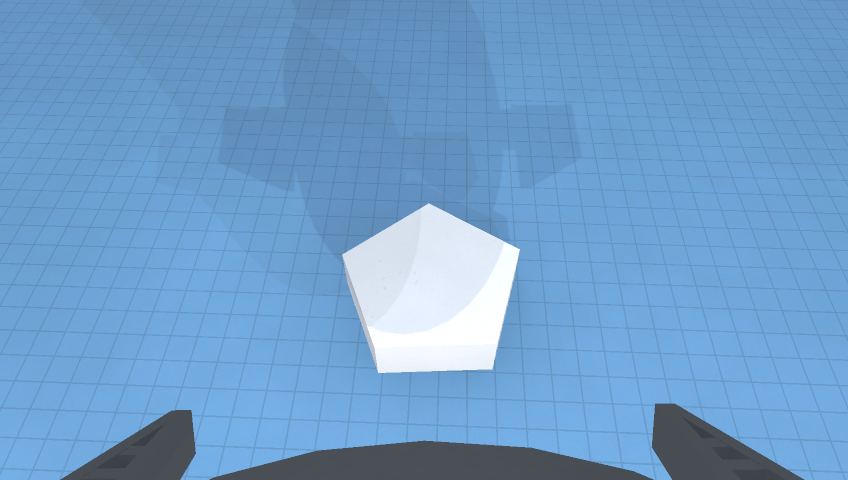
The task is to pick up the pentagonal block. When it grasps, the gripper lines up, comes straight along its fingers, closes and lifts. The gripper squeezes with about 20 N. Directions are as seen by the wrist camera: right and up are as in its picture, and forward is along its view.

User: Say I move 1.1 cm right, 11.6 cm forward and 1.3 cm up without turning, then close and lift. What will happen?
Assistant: It's held firmly, and lifts cleanly.

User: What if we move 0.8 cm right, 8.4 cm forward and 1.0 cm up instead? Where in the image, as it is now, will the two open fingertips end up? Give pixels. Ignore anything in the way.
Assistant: (314, 319) and (580, 316)
